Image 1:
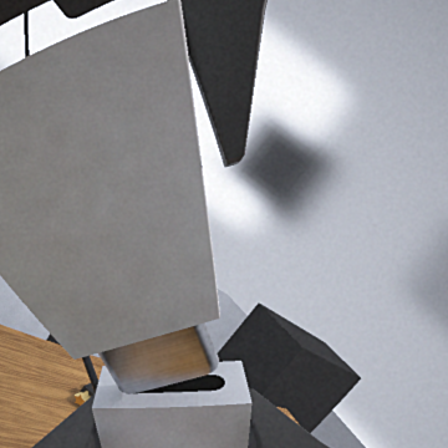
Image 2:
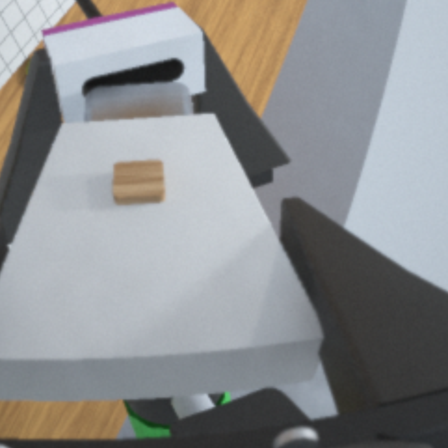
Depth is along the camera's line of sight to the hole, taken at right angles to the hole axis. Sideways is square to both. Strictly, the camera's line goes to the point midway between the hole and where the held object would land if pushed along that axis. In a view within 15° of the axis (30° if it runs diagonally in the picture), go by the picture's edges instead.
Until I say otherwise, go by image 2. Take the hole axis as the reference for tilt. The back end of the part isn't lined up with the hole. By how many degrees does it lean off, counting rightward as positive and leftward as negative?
-17°
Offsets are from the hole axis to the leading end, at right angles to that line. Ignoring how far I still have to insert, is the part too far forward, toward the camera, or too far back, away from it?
It's too far back.
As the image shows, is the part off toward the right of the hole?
No
